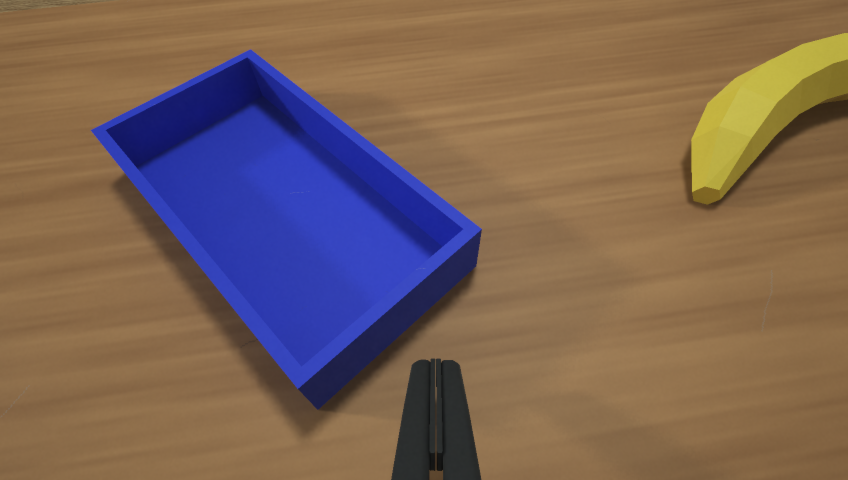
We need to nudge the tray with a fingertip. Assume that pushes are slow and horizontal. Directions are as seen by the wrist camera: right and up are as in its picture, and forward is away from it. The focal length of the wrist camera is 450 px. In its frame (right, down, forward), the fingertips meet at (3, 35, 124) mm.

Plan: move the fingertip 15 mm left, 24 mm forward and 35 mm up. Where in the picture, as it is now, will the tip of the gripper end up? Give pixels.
(387, 238)

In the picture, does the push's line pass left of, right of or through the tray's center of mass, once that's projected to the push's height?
Right of it

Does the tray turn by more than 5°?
Yes.

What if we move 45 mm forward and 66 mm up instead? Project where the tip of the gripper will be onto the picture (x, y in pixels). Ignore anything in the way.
(432, 156)

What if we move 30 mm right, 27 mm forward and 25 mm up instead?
(522, 270)
